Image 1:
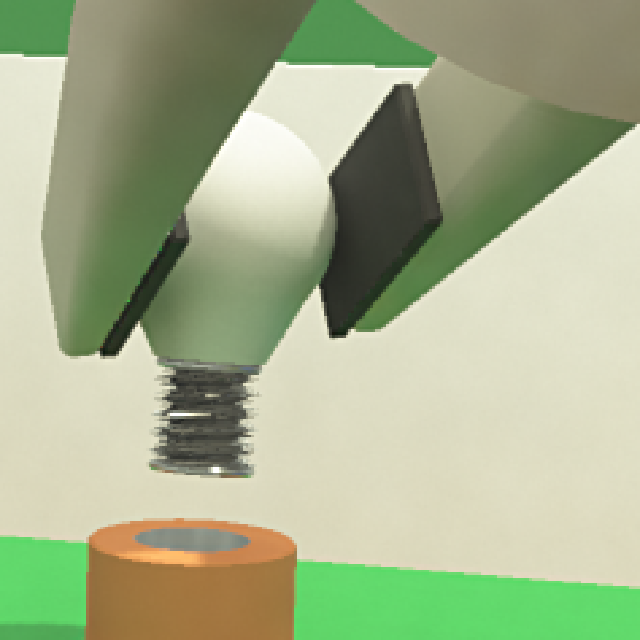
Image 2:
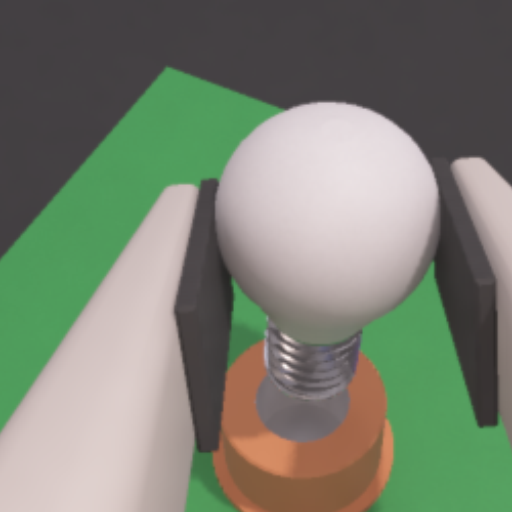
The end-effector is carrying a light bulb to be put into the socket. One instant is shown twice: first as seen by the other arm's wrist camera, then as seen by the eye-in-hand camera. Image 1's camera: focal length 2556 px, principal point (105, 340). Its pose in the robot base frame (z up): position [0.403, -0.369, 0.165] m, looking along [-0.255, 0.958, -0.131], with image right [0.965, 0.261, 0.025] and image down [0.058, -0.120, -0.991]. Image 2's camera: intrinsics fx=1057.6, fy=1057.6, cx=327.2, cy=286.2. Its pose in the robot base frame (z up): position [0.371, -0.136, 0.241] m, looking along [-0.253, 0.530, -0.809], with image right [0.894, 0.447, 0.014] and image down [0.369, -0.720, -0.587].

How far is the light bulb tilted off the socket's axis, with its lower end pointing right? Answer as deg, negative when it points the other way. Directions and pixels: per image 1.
-2.7
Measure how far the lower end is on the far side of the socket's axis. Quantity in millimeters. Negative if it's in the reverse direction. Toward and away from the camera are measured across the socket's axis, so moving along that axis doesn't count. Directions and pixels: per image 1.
1.3
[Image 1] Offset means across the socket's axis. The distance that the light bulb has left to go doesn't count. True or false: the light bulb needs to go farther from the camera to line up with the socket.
False
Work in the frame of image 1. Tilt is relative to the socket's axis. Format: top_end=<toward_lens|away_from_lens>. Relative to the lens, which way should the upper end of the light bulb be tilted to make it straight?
top_end=toward_lens
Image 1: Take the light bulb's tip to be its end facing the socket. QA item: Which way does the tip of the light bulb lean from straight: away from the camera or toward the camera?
The tip leans 6.4° toward the camera.
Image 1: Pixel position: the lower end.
(200, 472)
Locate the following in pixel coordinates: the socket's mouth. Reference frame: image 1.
(192, 539)
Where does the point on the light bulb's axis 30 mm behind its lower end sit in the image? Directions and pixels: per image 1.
(219, 232)
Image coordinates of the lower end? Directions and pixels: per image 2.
(309, 365)
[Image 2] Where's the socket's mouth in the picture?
(302, 399)
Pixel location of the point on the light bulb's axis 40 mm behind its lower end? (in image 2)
(334, 165)
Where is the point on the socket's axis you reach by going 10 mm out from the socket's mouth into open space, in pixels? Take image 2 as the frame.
(302, 365)
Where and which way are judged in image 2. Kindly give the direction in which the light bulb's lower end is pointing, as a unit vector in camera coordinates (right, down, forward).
[-0.09, 0.66, 0.75]
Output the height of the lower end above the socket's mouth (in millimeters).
8.3 mm
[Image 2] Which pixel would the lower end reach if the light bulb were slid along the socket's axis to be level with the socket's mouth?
(309, 393)
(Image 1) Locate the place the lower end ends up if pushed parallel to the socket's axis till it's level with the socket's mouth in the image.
(198, 537)
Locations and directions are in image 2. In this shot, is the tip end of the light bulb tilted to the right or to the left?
It's tilted to the left.
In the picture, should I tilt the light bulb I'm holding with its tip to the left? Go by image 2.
No
